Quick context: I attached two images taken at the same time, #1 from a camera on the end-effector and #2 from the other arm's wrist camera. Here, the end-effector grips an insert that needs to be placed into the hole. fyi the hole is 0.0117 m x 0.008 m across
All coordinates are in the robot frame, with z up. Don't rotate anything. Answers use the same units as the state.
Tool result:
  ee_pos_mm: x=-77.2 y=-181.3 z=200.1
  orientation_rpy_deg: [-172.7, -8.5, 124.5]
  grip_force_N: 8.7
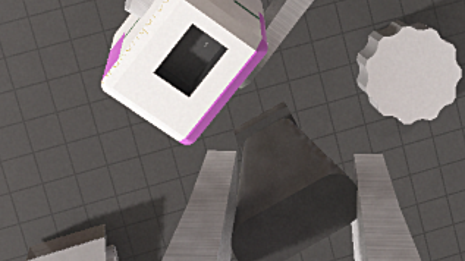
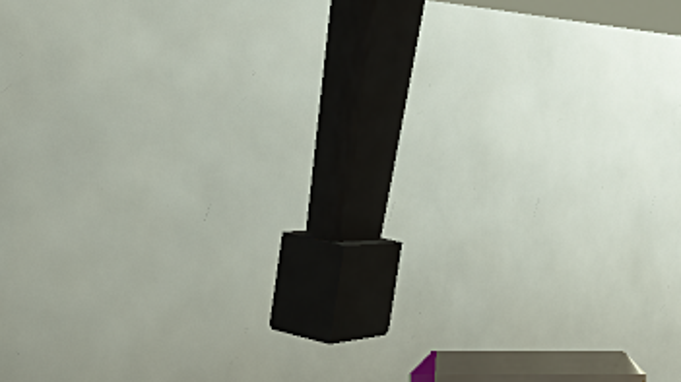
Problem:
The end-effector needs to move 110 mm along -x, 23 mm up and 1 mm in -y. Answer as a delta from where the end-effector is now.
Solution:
x=-110.0 y=-1.0 z=23.0
